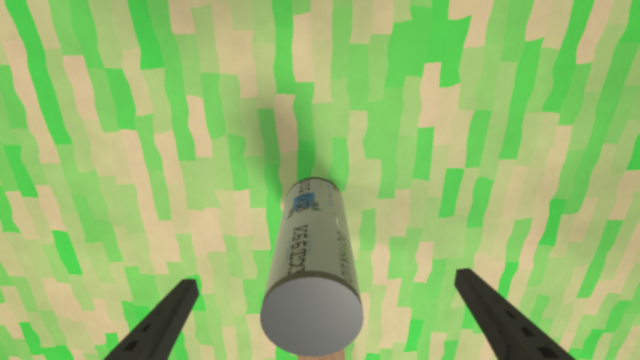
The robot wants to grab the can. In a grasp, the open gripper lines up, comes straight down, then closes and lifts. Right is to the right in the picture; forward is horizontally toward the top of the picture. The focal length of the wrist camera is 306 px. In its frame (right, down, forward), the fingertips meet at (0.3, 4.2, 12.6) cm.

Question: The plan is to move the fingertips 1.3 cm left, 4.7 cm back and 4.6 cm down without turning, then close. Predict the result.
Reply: It's held firmly, and lifts cleanly.

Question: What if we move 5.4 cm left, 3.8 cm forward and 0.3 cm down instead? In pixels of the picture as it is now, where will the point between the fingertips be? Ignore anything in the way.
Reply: (181, 195)

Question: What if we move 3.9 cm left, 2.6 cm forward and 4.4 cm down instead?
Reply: (248, 183)
